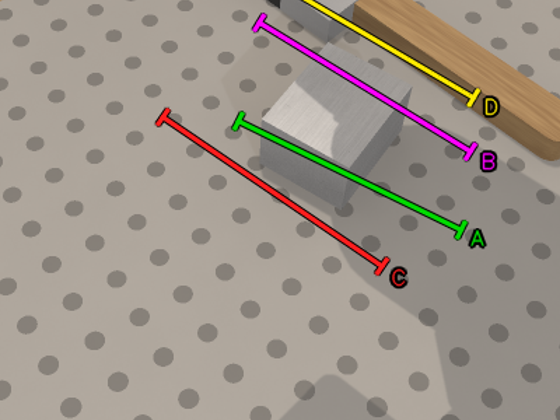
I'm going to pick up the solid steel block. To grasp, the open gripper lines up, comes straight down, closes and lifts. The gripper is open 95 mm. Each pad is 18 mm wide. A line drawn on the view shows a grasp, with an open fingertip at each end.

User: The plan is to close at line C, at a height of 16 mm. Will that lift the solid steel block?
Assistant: No.
